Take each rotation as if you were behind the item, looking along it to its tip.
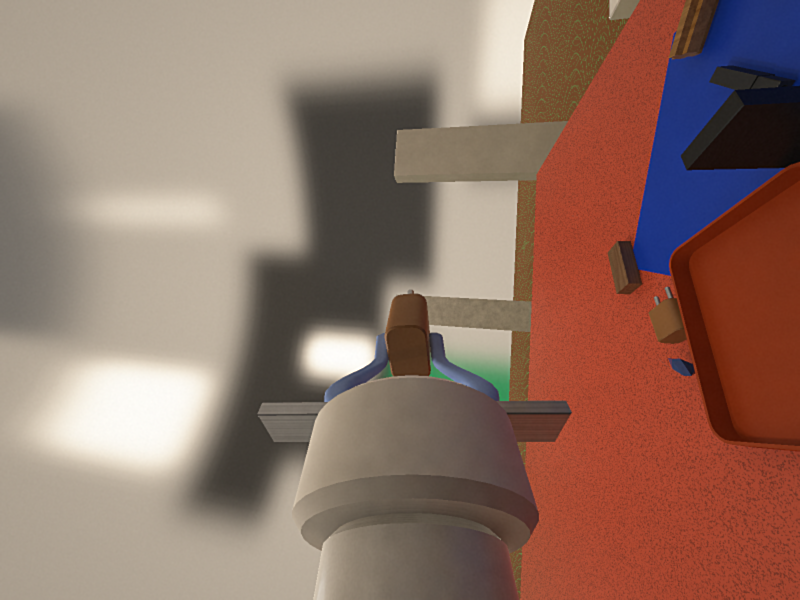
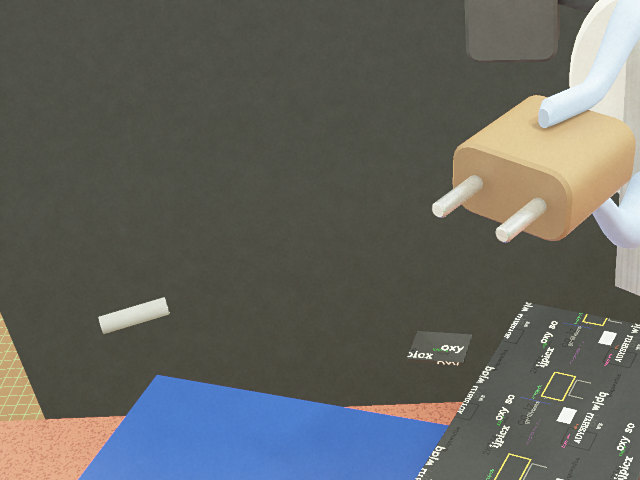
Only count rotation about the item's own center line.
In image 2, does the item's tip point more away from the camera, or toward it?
toward
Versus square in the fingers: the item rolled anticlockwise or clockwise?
anticlockwise
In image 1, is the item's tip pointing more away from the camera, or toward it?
away
